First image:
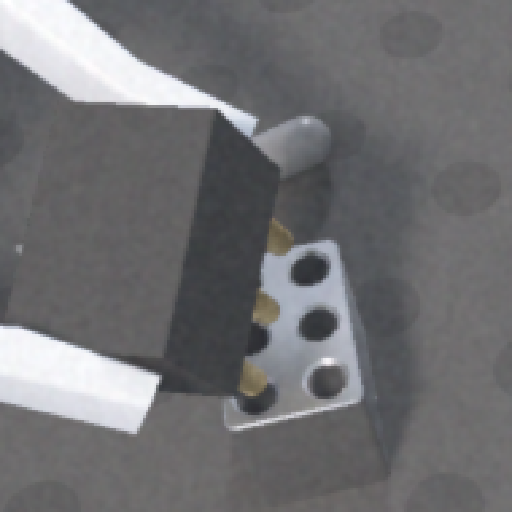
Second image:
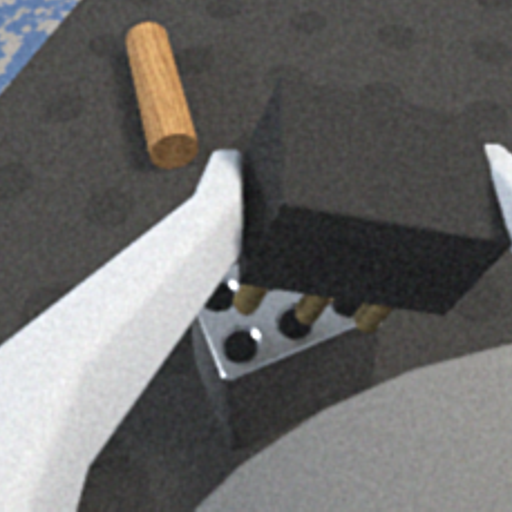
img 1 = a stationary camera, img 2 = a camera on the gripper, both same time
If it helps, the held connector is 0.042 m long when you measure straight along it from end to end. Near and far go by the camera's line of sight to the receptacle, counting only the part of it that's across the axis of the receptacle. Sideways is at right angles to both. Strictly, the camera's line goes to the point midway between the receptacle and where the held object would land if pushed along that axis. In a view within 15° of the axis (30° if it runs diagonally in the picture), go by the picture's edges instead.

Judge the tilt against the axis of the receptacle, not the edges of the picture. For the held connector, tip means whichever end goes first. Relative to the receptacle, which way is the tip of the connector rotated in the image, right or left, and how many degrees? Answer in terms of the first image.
Right, 15 degrees
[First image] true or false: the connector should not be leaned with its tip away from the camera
true
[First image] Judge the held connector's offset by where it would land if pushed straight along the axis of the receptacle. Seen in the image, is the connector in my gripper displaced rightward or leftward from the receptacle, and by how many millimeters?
Leftward, 6 mm
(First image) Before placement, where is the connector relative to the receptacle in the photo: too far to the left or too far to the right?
It's too far to the left.
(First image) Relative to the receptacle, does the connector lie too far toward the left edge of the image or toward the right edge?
It lies too far toward the left edge.
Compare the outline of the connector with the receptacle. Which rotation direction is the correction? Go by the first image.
Counterclockwise
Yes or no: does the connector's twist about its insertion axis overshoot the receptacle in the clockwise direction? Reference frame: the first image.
Yes
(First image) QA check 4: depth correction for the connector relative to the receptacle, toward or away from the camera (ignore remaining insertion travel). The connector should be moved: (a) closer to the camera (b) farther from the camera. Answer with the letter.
b
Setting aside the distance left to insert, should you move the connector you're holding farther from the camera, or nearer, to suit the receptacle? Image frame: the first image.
Farther
